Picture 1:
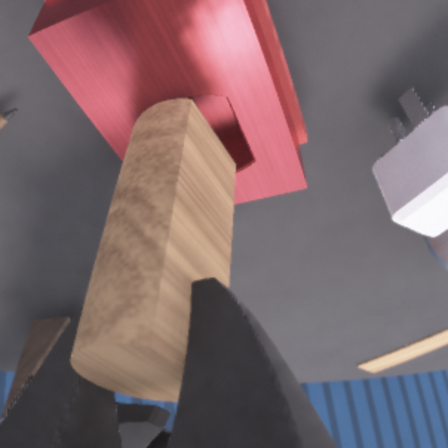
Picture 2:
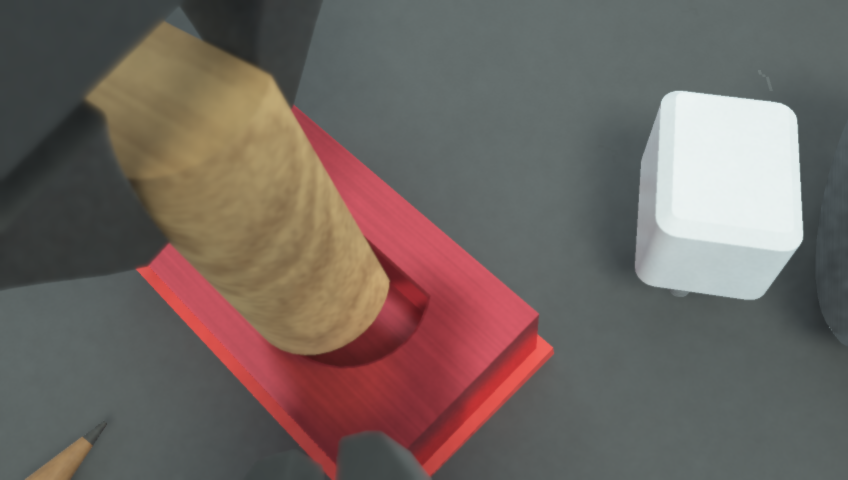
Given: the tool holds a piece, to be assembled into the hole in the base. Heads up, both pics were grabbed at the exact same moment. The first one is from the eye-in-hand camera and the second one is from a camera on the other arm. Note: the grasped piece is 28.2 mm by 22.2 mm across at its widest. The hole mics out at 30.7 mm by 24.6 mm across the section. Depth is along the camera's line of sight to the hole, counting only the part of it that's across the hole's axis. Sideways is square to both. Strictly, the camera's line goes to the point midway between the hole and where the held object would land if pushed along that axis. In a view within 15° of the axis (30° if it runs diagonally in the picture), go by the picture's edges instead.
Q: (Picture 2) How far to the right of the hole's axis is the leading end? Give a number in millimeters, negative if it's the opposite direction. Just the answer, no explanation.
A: -5.0

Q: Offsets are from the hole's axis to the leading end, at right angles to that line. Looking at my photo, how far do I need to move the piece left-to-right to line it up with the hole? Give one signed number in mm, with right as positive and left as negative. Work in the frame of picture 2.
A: +5.0 mm

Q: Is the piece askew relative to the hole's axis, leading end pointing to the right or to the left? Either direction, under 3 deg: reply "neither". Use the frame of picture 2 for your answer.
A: right

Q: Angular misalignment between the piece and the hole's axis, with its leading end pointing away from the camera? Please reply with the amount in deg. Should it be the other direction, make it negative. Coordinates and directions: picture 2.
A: -6

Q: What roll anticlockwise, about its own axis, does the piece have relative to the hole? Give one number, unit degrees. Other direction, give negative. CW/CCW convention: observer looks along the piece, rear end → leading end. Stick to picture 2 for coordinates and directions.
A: 9

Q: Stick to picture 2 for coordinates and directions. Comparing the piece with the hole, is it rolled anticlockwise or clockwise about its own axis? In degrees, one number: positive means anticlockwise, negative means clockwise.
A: 9

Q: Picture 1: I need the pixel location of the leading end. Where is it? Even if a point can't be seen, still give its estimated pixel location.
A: [187, 143]

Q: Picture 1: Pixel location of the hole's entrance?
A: [206, 140]

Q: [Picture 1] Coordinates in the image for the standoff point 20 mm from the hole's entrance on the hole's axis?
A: [208, 203]

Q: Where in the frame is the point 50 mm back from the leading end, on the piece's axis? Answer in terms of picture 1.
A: [157, 325]

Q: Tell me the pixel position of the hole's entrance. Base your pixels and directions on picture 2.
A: [349, 289]

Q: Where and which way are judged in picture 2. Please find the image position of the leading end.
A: [318, 285]

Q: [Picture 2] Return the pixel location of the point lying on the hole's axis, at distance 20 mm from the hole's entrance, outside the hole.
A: [329, 244]

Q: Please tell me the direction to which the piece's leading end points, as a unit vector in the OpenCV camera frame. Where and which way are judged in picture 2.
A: [0.22, 0.48, 0.85]

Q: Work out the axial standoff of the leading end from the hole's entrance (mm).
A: 3.0 mm

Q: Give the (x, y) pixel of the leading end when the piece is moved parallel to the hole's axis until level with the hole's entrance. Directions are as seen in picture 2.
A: [321, 291]

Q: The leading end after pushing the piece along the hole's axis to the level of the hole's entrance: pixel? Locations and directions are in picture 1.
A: [187, 135]
